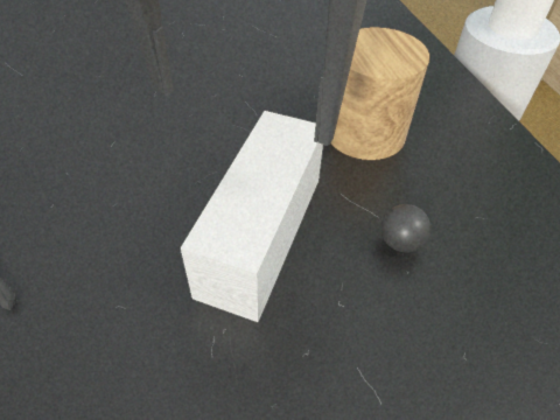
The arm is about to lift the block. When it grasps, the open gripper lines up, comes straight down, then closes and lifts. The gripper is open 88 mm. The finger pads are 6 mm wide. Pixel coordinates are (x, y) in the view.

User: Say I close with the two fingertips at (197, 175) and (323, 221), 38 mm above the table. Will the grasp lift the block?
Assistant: Yes.
